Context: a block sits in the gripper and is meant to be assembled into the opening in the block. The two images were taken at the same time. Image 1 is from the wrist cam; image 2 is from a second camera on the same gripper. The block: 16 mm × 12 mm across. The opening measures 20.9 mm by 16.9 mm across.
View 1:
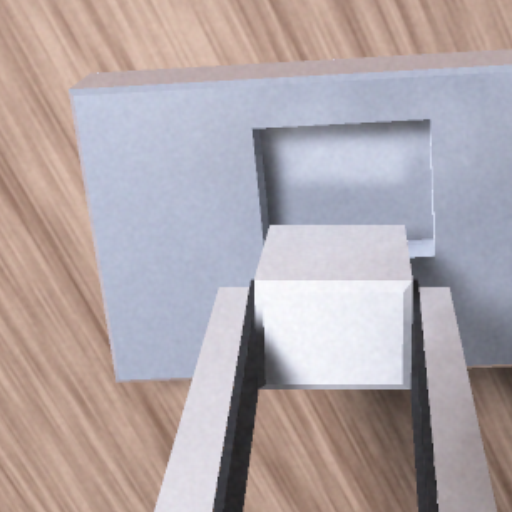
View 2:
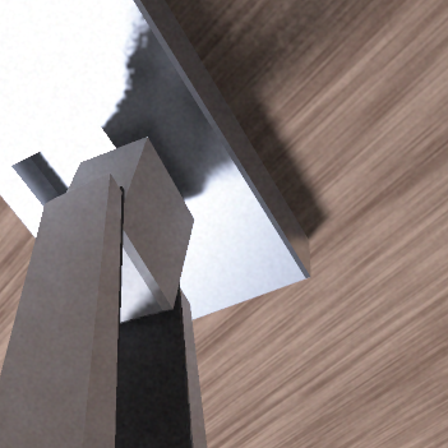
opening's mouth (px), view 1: [345, 193]
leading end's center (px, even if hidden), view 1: [337, 271]
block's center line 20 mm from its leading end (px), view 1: [334, 328]
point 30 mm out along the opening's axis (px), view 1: [332, 284]
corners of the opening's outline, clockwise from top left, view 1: [252, 128], [430, 119], [435, 256], [265, 264]
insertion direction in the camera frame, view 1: [0.03, -0.40, 0.92]
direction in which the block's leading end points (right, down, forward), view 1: [0.00, -0.35, 0.94]
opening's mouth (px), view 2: [89, 194]
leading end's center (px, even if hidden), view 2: [139, 187]
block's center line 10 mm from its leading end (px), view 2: [126, 225]
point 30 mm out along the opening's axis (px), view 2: [51, 319]
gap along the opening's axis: 2 mm
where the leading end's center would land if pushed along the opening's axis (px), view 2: [141, 179]
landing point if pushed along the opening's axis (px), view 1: [338, 264]
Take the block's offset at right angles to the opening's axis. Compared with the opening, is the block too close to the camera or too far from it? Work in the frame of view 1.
Too far
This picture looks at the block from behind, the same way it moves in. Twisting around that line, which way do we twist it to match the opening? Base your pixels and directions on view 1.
Counterclockwise.
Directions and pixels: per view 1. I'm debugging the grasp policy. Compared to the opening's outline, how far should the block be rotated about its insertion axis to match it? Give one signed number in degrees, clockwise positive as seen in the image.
-3°
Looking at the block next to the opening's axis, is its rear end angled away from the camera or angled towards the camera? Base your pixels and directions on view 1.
towards
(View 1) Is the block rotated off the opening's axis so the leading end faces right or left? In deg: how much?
left, 1°
